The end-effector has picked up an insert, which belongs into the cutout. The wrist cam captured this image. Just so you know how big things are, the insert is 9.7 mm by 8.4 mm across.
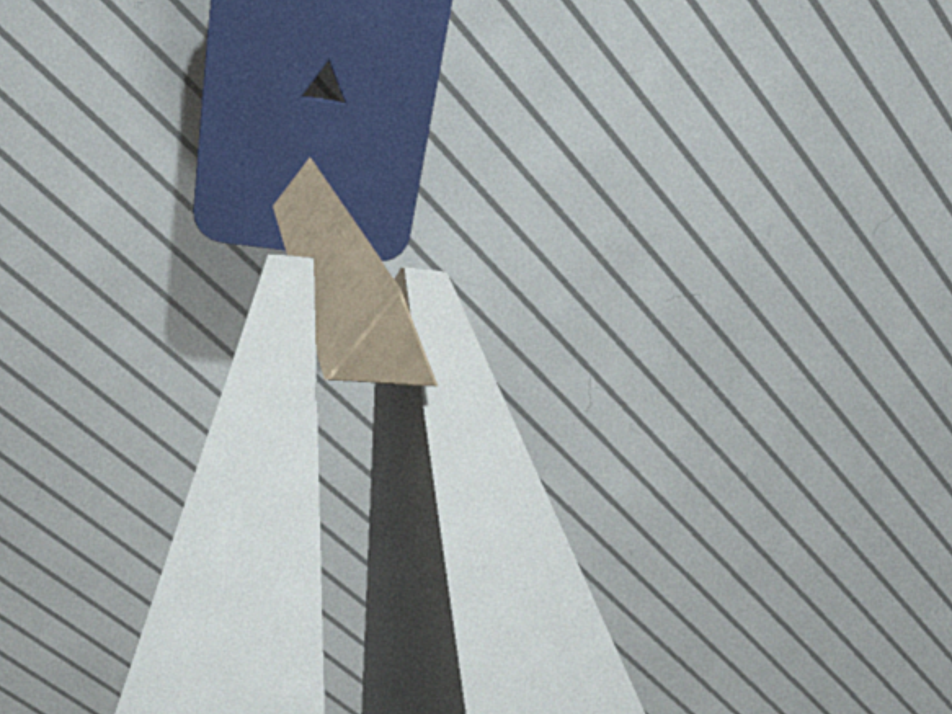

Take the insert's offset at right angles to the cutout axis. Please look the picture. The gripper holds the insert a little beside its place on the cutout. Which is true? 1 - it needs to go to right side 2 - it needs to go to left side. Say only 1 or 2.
1

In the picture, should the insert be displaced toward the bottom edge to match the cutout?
No

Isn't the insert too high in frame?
No

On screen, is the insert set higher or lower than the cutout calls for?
lower

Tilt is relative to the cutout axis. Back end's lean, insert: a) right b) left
a
